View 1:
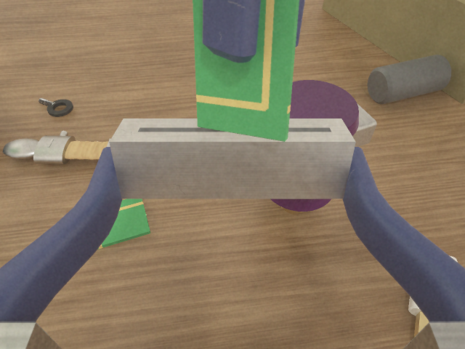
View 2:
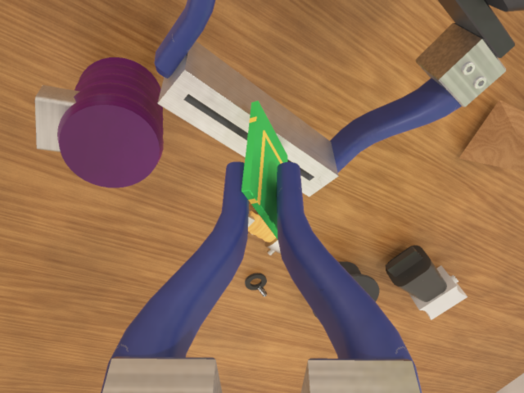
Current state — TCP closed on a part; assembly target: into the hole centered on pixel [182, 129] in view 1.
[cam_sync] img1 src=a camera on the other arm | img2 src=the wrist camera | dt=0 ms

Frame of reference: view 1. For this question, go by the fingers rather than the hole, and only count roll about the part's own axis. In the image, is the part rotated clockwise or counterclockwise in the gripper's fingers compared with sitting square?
counterclockwise
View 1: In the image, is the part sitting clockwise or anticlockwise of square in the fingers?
anticlockwise
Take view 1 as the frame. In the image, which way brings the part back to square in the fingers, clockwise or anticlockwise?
clockwise
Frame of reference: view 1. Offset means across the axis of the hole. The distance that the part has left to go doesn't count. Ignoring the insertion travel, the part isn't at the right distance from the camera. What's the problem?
It's too close to the camera.
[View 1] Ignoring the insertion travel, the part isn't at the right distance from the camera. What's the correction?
Move it farther from the camera.
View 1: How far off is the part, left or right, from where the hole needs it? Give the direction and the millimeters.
15 mm right
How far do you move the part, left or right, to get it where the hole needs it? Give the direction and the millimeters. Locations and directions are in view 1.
15 mm left
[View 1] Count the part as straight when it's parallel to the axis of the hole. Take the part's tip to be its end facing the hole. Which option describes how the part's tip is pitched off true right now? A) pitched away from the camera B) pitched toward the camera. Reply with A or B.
B
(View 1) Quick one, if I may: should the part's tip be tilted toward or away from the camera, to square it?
Away
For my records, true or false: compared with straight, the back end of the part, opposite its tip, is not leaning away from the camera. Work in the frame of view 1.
False
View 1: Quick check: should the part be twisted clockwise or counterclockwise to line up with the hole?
counterclockwise
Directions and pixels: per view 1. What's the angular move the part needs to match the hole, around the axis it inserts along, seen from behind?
26 degrees counterclockwise
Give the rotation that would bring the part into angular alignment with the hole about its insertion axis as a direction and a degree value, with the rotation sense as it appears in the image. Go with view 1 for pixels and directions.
anticlockwise 26 deg
